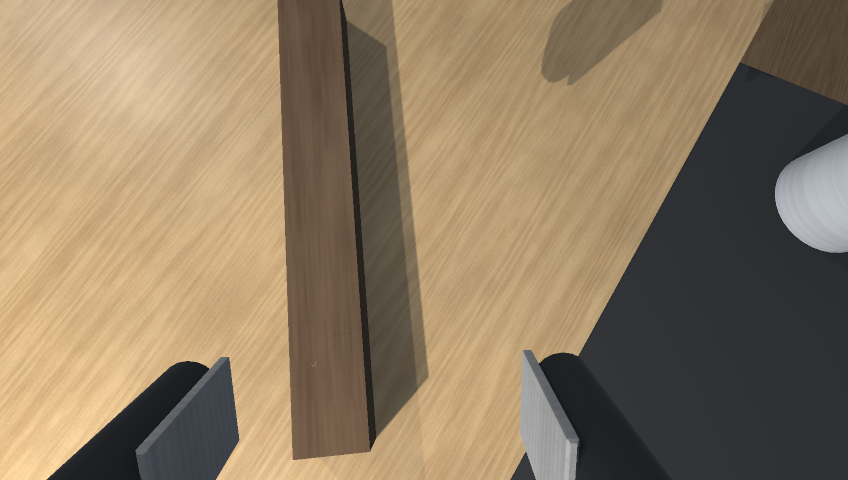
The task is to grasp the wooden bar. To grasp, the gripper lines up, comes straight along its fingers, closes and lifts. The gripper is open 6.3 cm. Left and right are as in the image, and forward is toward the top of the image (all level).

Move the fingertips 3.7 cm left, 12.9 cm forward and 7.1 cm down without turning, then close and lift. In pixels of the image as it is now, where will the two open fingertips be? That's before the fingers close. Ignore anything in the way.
(243, 66) and (387, 64)

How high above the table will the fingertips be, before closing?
3.3 cm

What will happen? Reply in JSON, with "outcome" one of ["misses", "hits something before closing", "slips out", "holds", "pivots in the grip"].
{"outcome": "misses"}

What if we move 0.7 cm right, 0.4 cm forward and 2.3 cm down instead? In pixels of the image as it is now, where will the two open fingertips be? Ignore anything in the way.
(298, 372) and (529, 367)

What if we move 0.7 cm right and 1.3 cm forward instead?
(273, 340) and (550, 334)
